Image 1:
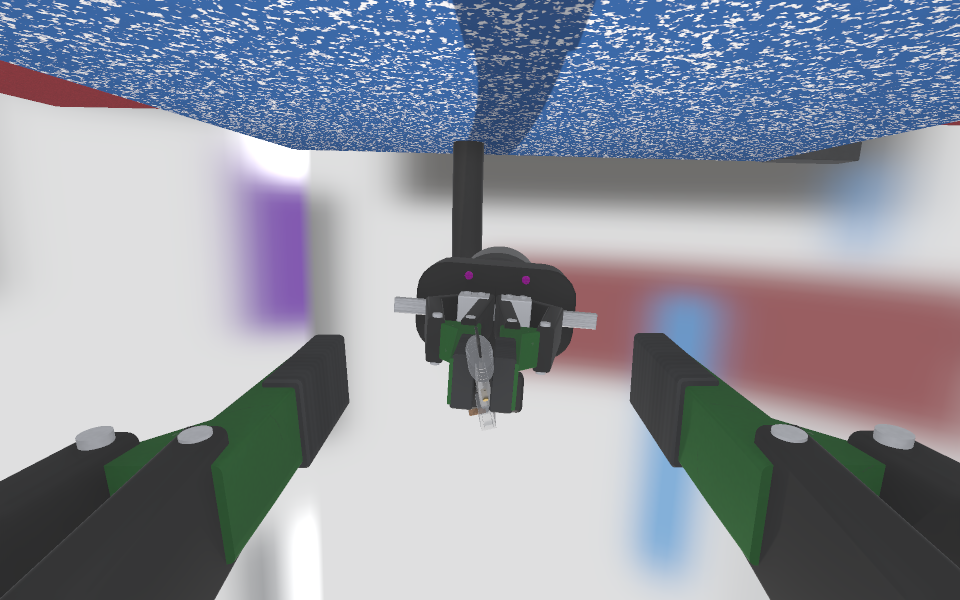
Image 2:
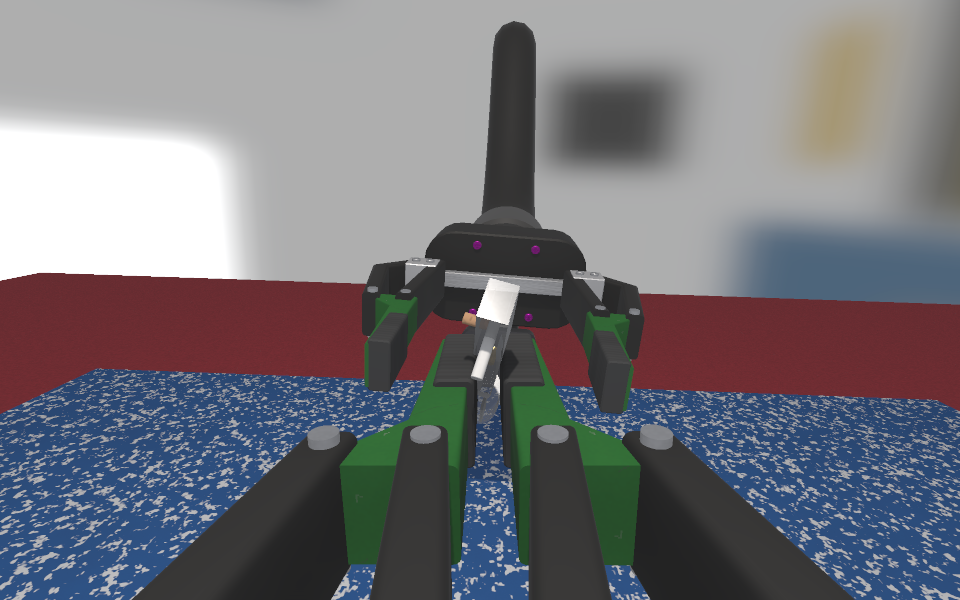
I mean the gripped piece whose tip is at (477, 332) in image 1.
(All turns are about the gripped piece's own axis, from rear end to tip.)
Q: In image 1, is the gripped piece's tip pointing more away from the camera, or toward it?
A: Toward

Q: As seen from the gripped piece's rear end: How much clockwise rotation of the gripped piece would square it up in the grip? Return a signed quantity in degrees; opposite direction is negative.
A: -17

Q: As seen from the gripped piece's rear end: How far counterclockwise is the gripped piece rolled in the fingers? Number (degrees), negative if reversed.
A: -17
